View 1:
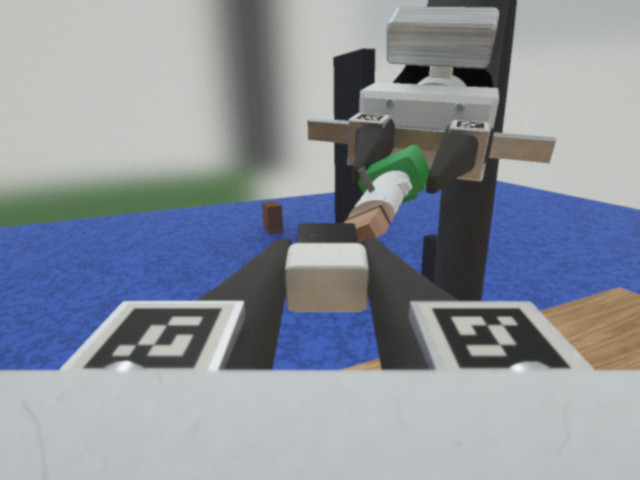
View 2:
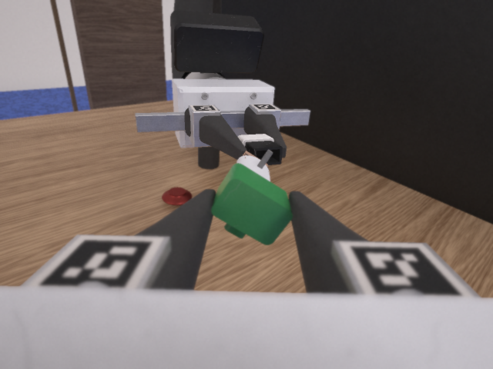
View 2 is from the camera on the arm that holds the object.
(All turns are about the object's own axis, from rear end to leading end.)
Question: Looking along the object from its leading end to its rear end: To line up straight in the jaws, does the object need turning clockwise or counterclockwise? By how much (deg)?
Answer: 31.8 degrees clockwise
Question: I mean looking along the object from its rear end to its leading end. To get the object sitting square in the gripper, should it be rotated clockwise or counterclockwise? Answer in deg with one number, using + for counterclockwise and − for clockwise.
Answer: 31.8
